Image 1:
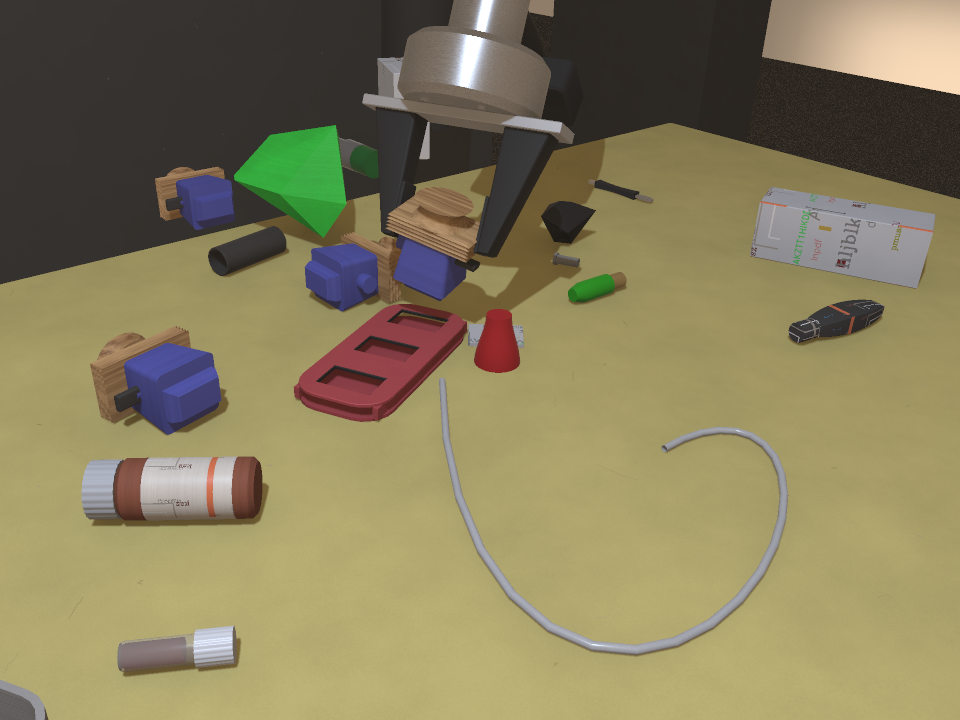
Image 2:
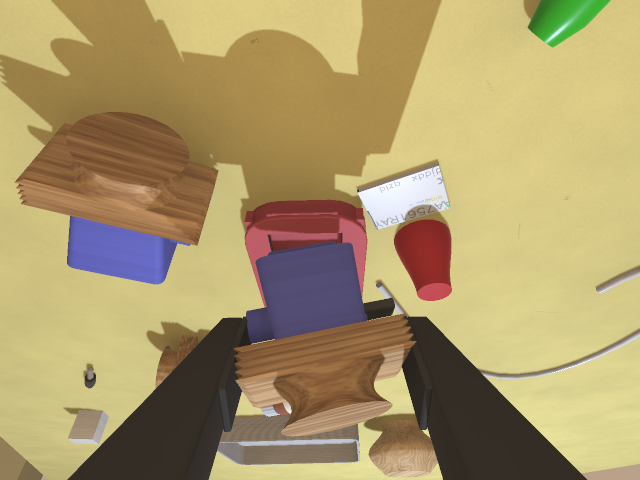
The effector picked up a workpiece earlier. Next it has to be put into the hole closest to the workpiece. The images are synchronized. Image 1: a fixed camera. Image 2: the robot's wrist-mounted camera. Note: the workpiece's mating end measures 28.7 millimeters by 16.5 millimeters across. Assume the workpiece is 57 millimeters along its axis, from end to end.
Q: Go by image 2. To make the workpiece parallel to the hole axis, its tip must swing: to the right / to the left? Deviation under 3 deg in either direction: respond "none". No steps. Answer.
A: right

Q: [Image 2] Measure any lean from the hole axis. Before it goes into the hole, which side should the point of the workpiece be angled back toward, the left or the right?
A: It should be angled back toward the right.
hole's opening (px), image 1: (418, 320)
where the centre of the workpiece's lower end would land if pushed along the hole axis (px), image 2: (303, 227)
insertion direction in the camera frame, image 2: [-0.01, -0.76, 0.65]
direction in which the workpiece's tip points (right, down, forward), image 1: [-0.19, 0.78, 0.60]
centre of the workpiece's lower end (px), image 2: (302, 256)
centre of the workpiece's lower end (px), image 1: (427, 288)
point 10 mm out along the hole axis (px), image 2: (305, 266)

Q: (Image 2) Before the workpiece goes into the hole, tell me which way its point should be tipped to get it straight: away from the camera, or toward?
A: Away

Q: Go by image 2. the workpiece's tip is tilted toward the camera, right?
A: yes

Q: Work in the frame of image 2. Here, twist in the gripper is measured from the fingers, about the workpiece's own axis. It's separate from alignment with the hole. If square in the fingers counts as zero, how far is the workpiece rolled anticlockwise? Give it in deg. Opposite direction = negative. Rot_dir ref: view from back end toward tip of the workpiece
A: -1

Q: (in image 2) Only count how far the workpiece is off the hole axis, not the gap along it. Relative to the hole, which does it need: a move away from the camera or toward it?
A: away

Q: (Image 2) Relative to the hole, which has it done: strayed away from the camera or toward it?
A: toward

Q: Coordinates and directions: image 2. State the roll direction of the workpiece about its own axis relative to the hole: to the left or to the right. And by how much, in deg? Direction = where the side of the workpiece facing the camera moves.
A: 2 deg right
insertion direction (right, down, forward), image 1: [-0.03, 0.87, 0.49]
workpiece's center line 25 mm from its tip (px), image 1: (434, 251)
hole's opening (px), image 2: (306, 247)
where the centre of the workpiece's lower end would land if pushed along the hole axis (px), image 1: (427, 311)
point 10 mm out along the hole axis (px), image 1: (418, 304)
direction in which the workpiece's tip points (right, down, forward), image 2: [-0.21, -0.78, 0.59]
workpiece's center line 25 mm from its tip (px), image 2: (315, 317)

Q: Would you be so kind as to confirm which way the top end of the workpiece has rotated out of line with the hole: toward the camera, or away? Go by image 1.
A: Toward
